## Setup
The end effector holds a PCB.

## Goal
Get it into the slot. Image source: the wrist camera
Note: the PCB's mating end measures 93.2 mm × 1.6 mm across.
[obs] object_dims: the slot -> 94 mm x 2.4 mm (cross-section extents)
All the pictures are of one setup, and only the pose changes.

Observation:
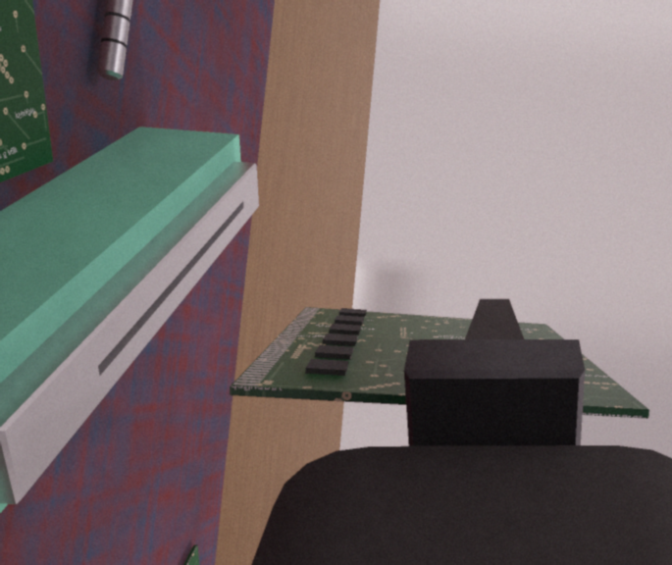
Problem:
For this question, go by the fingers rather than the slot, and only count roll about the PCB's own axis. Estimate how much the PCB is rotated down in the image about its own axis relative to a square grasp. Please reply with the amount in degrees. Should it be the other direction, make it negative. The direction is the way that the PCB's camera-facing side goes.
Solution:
-20
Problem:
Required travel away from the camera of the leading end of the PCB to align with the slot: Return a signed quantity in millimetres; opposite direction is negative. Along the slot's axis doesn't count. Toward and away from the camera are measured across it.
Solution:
+27.0
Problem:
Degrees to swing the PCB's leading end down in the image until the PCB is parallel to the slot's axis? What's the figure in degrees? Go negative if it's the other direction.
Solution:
0
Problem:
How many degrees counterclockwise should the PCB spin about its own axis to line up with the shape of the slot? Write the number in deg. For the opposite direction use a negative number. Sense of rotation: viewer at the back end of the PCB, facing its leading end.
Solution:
+21

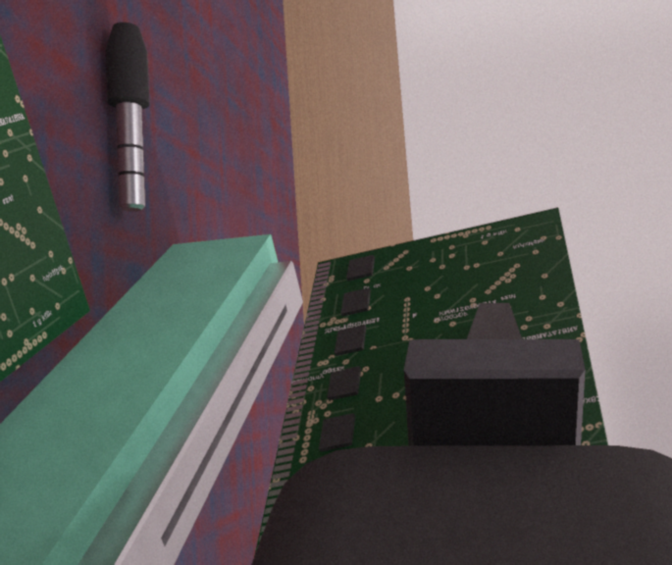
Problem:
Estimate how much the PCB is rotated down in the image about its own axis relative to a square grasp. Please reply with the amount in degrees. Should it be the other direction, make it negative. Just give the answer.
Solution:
+13
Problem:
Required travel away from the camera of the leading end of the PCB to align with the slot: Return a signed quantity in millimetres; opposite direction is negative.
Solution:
+9.8
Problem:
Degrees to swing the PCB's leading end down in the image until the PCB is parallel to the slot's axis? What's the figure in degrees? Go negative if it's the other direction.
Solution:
-6
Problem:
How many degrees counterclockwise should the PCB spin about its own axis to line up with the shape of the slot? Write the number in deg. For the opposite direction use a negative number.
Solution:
-13

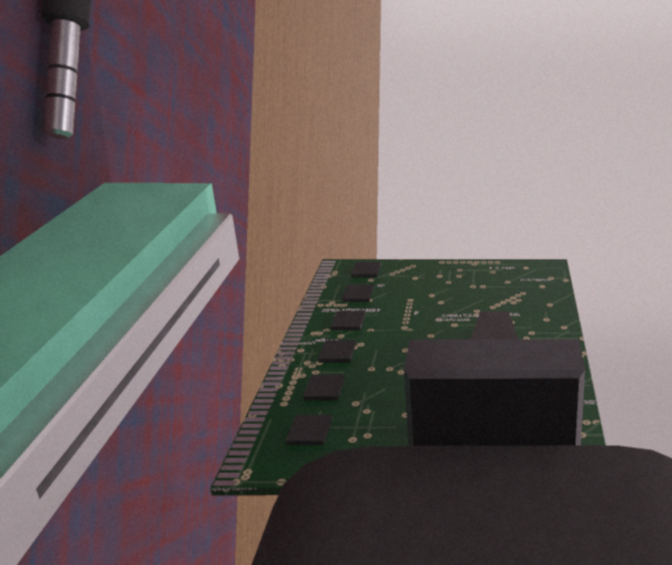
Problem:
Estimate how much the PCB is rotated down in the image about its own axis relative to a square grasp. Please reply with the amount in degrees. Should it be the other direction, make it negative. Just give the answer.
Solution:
0
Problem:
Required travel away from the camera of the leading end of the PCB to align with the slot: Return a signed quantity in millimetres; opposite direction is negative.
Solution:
0.0
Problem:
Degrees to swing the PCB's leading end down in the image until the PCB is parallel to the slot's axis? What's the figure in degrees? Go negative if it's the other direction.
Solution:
0
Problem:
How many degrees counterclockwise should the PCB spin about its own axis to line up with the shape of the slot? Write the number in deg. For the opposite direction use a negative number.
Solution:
0

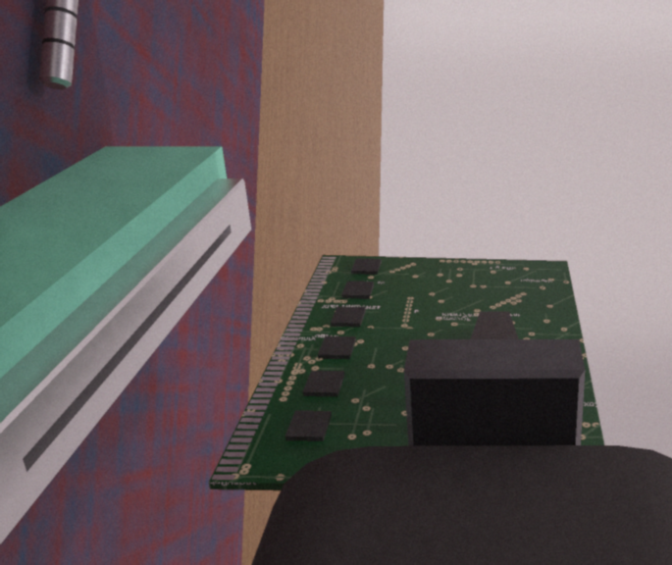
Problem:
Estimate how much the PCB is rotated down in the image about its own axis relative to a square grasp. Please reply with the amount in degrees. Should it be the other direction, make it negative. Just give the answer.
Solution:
0
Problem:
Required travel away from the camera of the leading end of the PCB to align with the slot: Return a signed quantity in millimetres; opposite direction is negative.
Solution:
-18.3
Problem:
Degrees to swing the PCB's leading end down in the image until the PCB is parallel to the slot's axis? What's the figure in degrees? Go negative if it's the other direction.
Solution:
+1
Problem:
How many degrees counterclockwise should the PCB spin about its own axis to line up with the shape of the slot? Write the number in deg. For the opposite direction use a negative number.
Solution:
-1

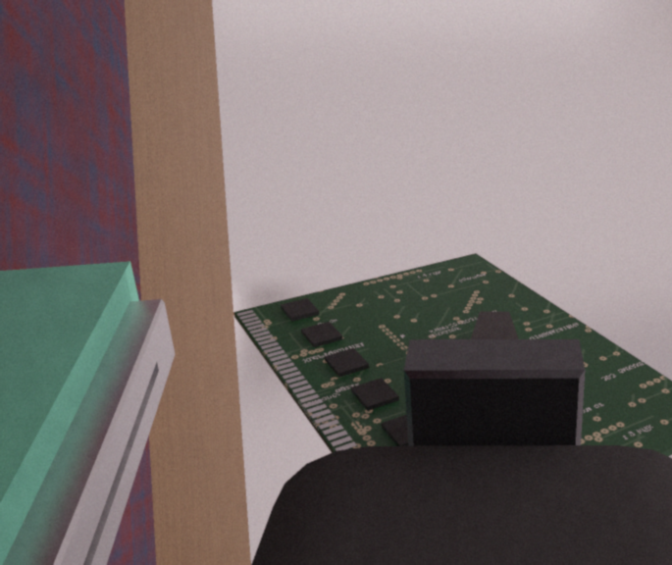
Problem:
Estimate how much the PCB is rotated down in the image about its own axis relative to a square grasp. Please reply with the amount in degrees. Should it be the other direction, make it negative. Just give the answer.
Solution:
0
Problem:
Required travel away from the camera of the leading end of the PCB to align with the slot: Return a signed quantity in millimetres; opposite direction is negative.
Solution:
-18.3
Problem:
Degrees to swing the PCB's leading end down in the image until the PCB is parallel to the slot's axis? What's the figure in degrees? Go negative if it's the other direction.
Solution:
-12
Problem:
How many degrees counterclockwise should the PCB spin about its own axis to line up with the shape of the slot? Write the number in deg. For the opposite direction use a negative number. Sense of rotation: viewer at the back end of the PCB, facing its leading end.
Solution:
0

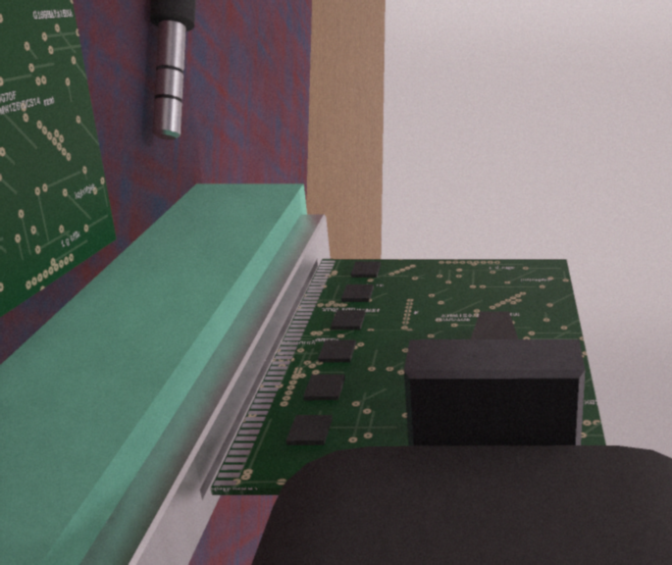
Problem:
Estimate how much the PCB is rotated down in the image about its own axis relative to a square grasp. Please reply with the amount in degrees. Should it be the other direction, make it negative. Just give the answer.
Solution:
0
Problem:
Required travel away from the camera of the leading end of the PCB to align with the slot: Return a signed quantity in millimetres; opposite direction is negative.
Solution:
0.0
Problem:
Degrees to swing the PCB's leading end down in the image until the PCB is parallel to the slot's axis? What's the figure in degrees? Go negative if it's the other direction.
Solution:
0
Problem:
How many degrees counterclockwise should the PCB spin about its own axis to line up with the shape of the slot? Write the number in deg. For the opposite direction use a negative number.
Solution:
0

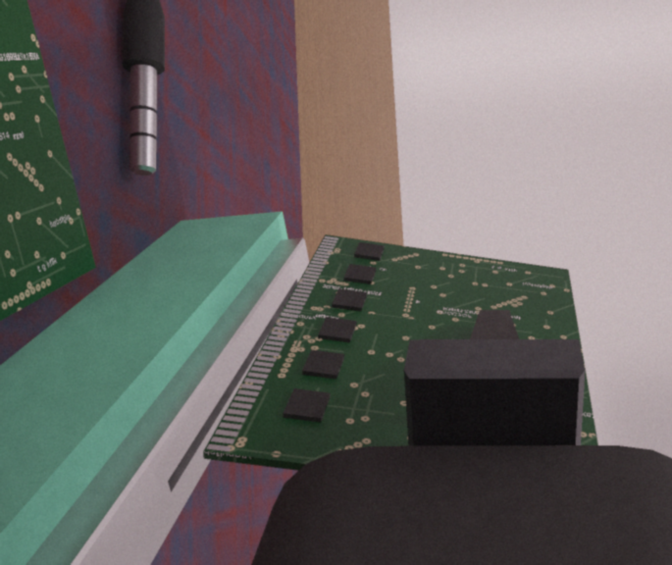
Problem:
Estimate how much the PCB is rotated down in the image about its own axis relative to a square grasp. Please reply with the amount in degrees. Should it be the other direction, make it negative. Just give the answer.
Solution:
0
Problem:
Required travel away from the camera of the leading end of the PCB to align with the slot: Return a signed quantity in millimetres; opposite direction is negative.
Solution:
+8.1
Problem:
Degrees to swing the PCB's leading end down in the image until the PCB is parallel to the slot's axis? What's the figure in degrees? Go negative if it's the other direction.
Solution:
+13
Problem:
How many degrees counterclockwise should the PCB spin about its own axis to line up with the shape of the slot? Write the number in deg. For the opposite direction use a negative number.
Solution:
-4

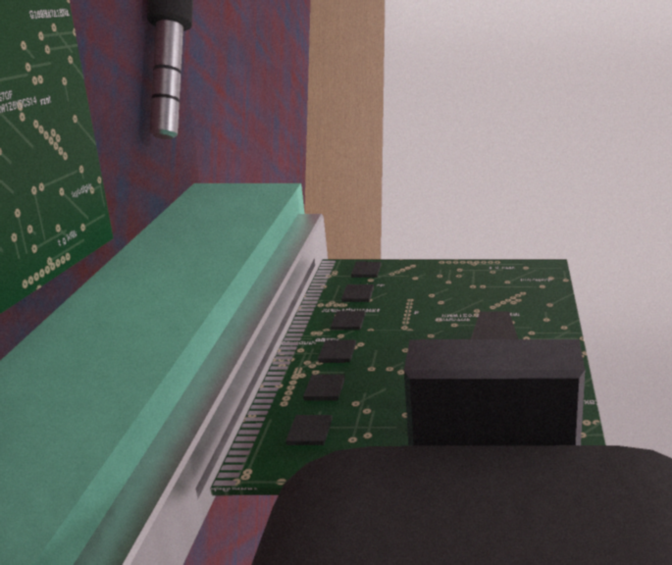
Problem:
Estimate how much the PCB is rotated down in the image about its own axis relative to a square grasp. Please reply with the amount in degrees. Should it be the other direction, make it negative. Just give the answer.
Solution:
0
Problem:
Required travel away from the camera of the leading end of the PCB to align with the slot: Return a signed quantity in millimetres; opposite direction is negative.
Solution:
+0.1
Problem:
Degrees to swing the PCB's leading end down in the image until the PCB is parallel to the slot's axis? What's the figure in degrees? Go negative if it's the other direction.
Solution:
0
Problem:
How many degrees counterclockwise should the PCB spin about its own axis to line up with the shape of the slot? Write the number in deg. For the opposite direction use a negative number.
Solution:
0
